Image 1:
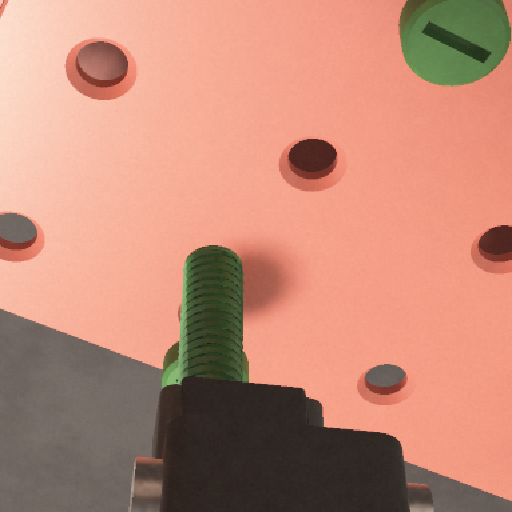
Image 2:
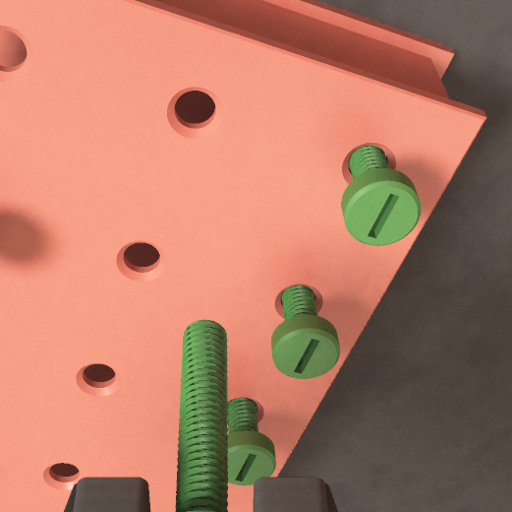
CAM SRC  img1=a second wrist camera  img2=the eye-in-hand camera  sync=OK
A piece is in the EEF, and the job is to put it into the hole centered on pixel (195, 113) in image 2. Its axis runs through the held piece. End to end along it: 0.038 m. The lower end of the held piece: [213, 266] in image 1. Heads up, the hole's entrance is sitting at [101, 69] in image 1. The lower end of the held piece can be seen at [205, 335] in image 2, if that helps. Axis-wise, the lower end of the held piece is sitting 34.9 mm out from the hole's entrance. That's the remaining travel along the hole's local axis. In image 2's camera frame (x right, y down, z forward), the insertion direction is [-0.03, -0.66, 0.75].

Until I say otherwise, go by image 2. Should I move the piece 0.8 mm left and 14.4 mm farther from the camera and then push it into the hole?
Not yet. That move goes the wrong way. Shift the piece 0.8 mm left and 14.4 mm closer to the camera. Then push it straight in.
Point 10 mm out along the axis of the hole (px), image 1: [92, 115]
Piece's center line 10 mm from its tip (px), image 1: [211, 337]
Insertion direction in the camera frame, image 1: [0.01, -0.64, 0.77]
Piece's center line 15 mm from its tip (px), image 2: [203, 416]
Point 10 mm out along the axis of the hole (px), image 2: [195, 146]
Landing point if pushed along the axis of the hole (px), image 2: [201, 195]
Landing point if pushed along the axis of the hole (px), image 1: [221, 80]
